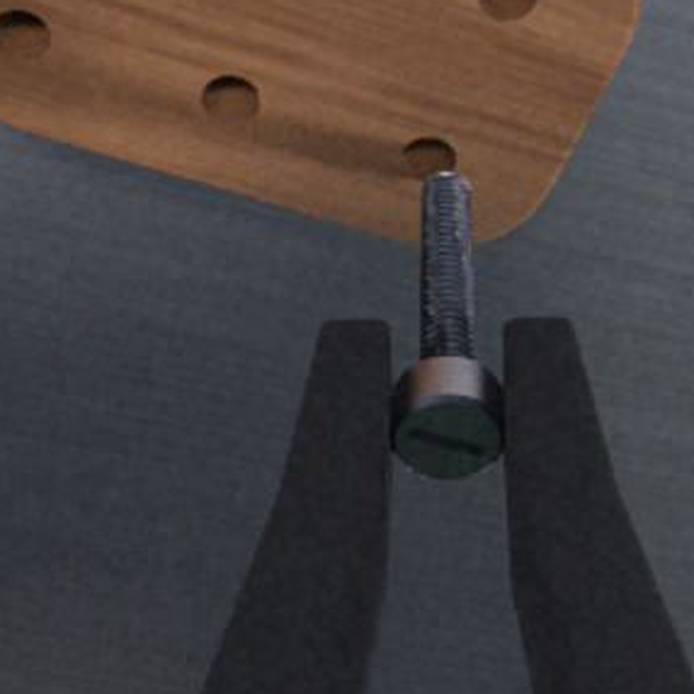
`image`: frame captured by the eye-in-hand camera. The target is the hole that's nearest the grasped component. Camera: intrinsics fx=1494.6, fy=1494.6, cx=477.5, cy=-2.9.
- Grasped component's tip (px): (445, 189)
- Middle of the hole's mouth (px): (428, 159)
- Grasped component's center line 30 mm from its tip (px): (447, 399)
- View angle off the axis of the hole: 37 degrees
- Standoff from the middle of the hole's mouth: 2.8 mm
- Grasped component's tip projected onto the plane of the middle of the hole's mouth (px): (445, 172)
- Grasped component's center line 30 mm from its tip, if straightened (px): (449, 412)
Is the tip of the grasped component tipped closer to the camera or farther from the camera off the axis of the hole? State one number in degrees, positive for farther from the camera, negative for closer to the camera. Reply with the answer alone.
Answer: 3
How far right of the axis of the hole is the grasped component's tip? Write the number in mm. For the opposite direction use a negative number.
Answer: 1.8
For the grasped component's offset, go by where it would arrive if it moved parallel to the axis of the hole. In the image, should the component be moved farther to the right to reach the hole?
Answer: No
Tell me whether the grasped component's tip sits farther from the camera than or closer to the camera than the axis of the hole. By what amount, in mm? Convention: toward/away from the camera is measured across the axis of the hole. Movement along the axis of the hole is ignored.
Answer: Farther, 1.7 mm
